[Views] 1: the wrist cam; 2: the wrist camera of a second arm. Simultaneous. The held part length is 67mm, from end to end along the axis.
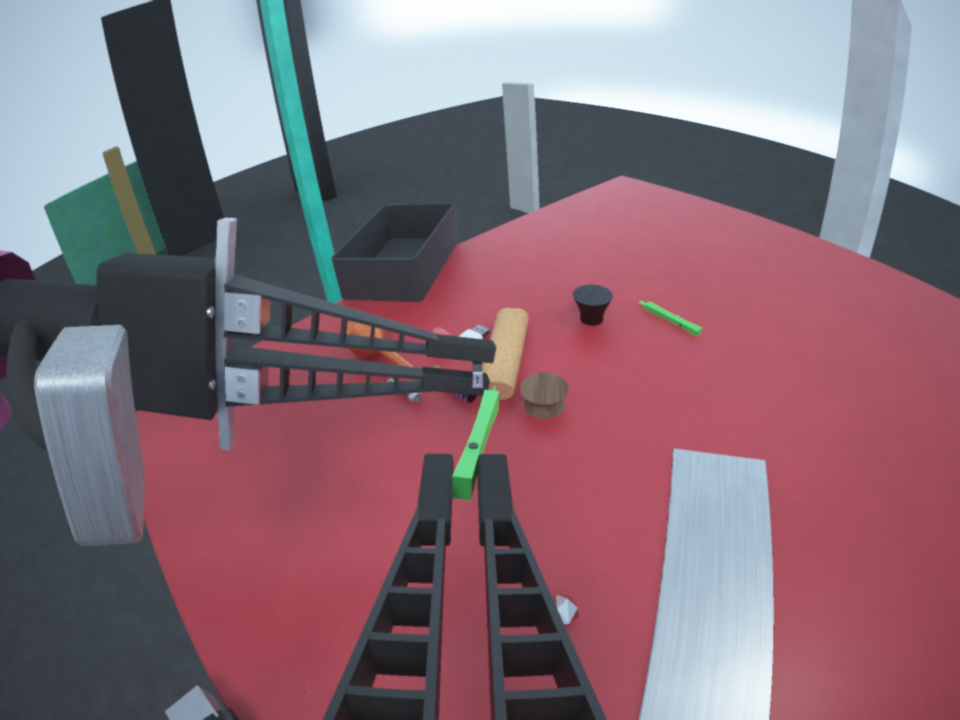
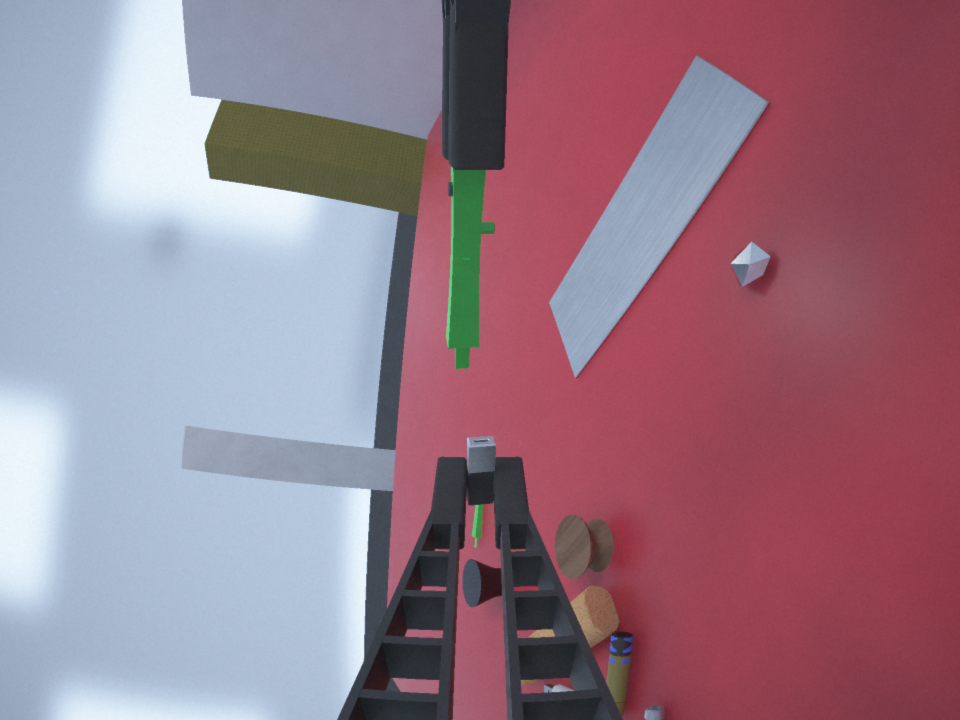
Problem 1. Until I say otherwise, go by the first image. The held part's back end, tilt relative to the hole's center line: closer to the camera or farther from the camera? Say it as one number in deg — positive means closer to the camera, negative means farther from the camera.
1
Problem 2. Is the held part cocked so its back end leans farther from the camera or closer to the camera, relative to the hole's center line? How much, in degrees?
closer, 1°
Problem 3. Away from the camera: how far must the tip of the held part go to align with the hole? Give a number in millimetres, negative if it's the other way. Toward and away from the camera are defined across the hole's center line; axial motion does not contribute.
4.0
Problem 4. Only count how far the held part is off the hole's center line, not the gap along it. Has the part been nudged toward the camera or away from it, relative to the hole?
Toward it
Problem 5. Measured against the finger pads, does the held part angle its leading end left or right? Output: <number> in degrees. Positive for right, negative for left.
11
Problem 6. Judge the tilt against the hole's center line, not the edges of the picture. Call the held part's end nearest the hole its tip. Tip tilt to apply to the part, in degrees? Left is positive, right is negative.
+11°
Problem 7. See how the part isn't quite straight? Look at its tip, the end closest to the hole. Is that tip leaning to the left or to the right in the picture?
Right
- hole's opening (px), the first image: (477, 380)
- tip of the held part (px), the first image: (494, 390)
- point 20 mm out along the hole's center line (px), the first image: (478, 401)
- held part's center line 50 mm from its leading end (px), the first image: (472, 456)
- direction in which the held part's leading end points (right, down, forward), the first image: [0.16, -0.36, 0.92]
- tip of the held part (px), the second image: (461, 367)
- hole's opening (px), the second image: (481, 440)
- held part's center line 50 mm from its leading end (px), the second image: (467, 185)
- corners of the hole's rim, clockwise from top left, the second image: (473, 440), (488, 438), (489, 440), (474, 442)
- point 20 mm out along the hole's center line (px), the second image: (483, 378)
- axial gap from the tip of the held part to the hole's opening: 19.6 mm
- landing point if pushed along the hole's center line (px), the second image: (461, 427)
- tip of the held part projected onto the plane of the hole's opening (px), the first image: (492, 371)
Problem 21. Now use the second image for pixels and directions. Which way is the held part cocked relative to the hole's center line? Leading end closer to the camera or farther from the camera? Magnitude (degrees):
farther, 11°
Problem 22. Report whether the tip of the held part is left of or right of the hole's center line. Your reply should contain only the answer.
left
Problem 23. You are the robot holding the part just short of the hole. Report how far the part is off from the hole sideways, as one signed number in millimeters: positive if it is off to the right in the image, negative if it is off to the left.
-5.5 mm
